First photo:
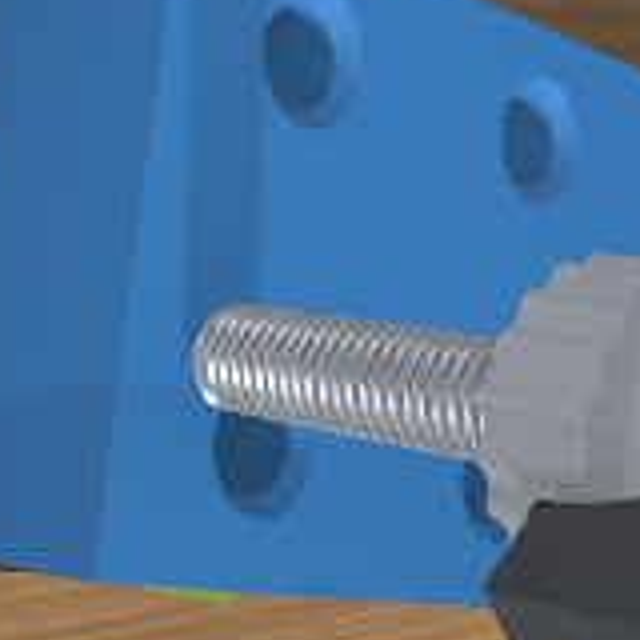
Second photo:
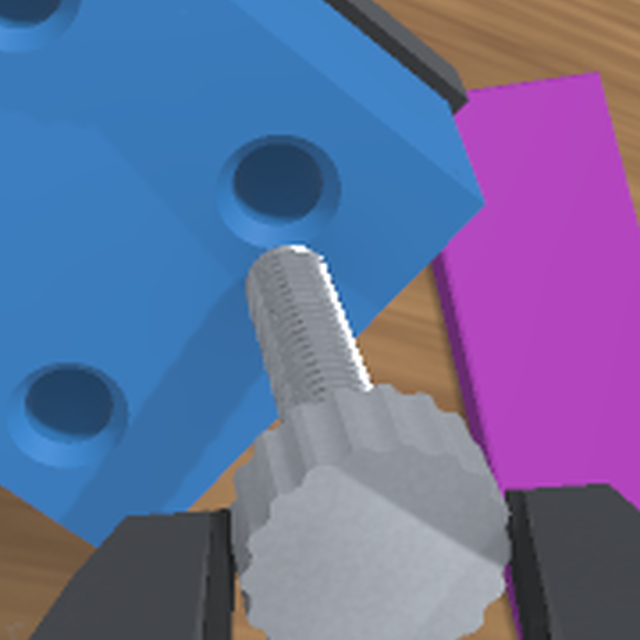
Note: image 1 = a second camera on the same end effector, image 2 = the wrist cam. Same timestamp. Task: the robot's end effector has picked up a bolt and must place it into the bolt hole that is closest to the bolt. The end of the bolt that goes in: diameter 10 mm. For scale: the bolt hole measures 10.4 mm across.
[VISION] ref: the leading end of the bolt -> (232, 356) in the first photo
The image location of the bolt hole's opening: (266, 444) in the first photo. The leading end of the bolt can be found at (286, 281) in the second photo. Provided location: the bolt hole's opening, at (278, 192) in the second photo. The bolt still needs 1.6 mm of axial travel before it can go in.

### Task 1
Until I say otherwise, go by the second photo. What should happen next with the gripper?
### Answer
Tilt the bolt's rear end 6° left, pivoting on its tip. Shift the bolt 10.6 mm closer to the camera. Then slide it straight in.
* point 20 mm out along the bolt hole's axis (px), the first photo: (434, 462)
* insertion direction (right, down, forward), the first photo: [-0.69, -0.03, 0.73]
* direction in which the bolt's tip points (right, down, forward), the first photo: [-0.62, -0.09, 0.78]
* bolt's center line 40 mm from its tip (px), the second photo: (356, 495)
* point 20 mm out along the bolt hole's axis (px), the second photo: (287, 280)
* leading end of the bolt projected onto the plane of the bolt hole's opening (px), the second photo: (285, 274)
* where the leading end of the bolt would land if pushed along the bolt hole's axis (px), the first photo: (219, 356)
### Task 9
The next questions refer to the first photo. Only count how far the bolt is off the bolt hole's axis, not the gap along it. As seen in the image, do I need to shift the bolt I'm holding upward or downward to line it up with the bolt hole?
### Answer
downward
